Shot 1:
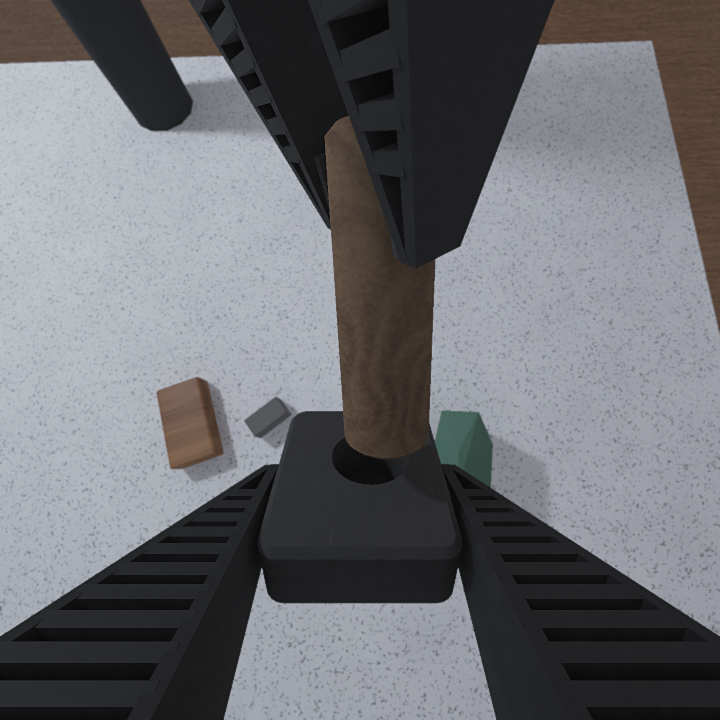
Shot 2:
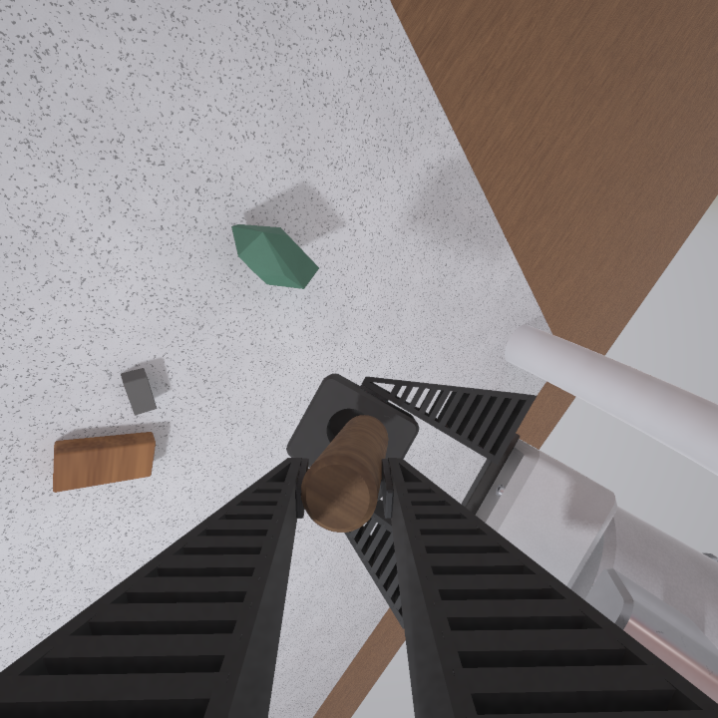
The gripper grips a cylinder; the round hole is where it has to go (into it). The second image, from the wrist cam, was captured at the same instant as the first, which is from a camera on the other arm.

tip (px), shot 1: (386, 438)
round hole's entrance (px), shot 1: (370, 455)
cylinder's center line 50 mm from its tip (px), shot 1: (383, 235)
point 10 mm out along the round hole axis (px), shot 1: (370, 428)
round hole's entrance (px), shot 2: (349, 430)
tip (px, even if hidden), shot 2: (365, 437)
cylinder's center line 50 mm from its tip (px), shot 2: (348, 472)
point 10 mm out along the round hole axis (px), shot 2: (347, 435)
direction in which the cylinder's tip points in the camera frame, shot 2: [0.13, -0.01, 0.99]
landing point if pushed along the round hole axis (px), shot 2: (365, 431)
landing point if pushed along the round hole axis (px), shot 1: (384, 473)

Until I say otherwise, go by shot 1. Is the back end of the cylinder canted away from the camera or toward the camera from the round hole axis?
away

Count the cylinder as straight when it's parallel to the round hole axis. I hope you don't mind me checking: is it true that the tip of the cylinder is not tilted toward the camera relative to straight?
No

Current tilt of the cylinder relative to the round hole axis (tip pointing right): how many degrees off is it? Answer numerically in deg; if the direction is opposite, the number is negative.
3

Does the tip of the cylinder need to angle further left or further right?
Further left

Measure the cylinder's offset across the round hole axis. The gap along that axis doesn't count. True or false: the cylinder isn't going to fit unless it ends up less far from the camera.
False

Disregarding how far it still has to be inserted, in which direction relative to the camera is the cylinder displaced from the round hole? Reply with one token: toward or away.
toward

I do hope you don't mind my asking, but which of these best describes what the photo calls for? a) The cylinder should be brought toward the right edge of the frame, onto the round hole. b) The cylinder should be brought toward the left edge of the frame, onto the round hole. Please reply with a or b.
b
